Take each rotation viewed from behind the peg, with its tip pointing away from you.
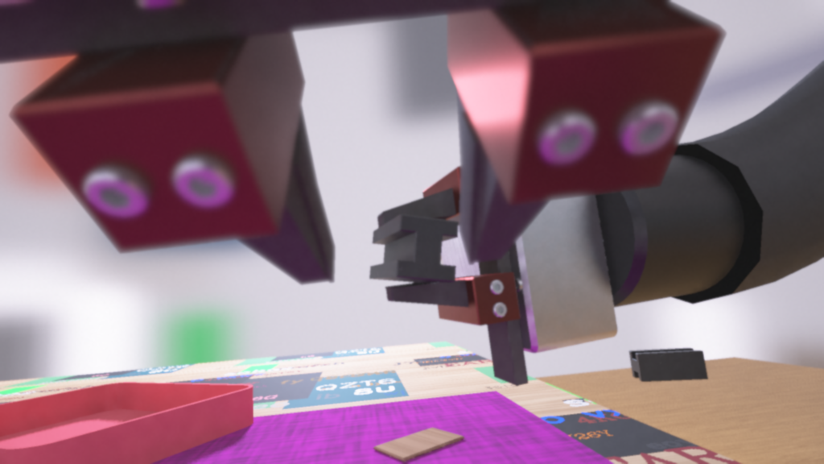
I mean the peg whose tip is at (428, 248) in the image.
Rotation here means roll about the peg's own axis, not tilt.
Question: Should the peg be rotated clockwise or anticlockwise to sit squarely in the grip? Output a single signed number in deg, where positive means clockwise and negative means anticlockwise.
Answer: 12
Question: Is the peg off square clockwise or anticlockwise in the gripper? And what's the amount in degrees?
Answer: anticlockwise, 12°
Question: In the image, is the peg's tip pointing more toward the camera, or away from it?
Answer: toward
